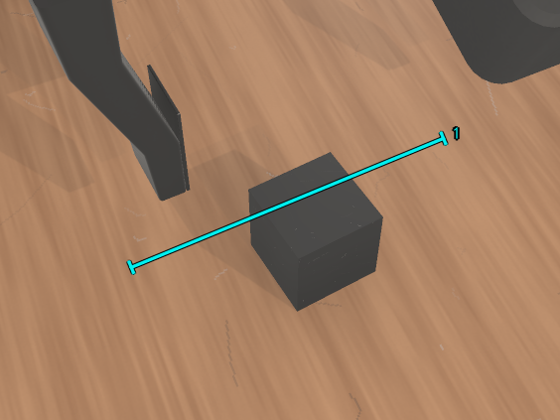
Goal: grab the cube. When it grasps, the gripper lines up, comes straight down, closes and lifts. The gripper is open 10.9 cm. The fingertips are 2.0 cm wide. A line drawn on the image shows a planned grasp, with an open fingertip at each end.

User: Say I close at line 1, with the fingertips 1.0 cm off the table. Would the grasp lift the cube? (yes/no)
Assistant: yes
